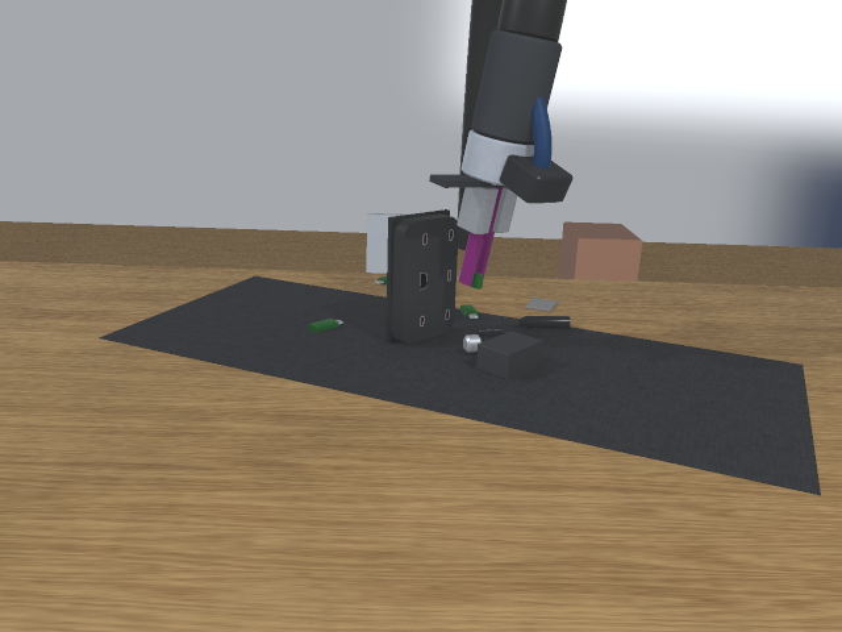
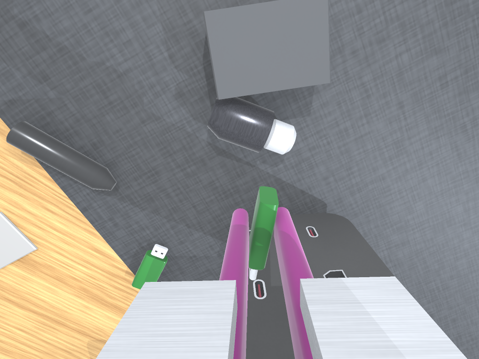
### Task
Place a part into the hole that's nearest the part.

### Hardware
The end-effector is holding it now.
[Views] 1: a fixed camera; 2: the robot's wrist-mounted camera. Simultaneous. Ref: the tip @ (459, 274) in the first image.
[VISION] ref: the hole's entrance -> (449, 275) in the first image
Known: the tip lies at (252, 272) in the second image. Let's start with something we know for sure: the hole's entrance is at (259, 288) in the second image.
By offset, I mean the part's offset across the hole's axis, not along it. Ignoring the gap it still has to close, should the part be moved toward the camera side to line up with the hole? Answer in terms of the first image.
Yes
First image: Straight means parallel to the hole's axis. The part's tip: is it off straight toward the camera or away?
Away, by 11°.
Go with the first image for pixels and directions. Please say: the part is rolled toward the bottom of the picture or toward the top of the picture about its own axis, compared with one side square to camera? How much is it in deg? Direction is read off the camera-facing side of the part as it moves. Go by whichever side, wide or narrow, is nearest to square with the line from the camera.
Can't tell exactly from this view: somewhere between 1° up and 48° down. I'd look again from closer, or from another side.
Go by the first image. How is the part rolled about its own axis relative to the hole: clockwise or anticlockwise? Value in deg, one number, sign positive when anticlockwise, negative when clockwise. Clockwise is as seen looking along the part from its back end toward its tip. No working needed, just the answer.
-4
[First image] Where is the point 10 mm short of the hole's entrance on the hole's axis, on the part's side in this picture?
(456, 278)
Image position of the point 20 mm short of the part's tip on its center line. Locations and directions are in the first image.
(472, 279)
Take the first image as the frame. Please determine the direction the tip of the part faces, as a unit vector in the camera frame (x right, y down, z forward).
[-0.51, -0.25, 0.82]
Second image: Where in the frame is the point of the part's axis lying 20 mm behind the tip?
(261, 227)
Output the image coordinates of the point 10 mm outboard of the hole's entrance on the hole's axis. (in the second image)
(259, 268)
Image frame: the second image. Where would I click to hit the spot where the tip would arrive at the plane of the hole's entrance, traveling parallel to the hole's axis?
(253, 295)
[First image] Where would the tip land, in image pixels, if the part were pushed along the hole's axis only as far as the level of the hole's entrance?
(451, 272)
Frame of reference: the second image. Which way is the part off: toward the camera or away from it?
Toward the camera, 3.2 mm.
